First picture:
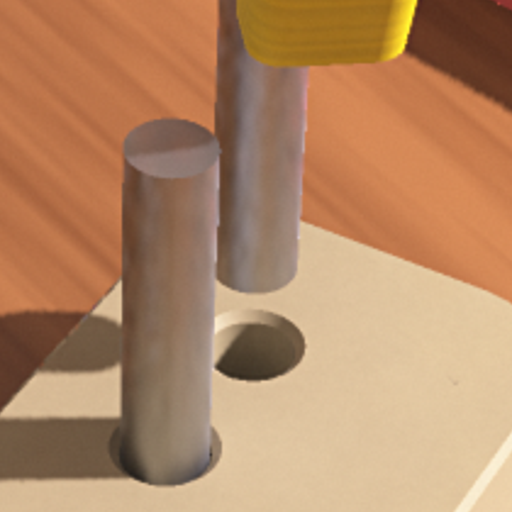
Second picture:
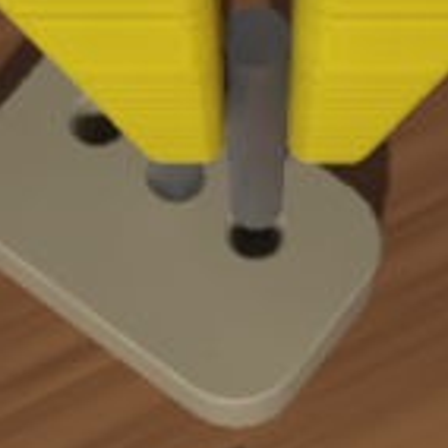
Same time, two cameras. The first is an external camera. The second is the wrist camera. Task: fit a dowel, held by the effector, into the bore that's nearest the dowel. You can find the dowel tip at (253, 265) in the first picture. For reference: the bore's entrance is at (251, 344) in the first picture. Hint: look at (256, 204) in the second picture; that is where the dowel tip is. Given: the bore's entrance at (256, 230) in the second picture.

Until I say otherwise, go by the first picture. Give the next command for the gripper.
It's lined up and straight, so guide it straight in.
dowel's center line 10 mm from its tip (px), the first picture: (259, 146)
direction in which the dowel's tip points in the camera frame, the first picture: [-0.12, 0.74, 0.67]
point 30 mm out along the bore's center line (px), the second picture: (255, 100)
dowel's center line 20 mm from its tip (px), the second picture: (256, 115)
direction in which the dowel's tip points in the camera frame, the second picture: [0.00, 0.21, 0.98]
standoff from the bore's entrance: 7.0 mm
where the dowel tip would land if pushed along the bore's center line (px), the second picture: (256, 230)
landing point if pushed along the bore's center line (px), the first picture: (250, 344)
